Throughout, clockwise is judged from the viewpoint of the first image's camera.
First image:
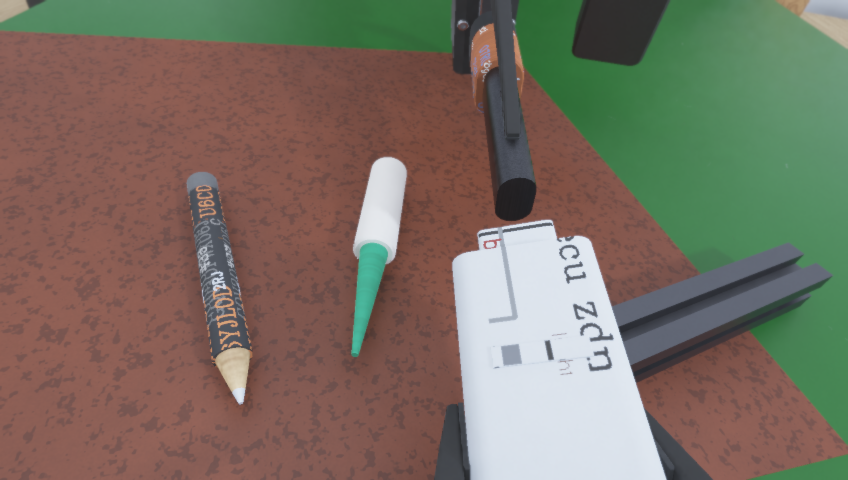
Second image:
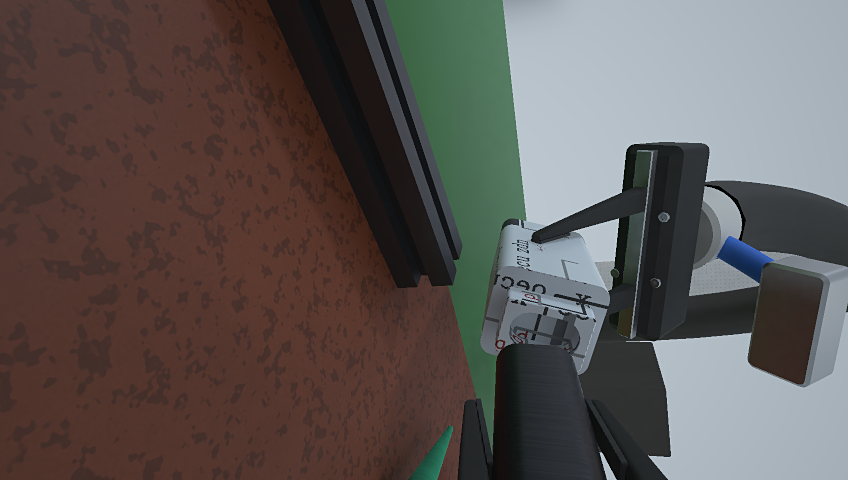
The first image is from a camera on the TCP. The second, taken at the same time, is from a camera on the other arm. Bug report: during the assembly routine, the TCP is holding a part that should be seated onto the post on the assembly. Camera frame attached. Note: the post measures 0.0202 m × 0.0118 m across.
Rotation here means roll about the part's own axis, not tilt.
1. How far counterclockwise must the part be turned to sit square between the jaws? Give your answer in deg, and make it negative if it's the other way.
-10.9
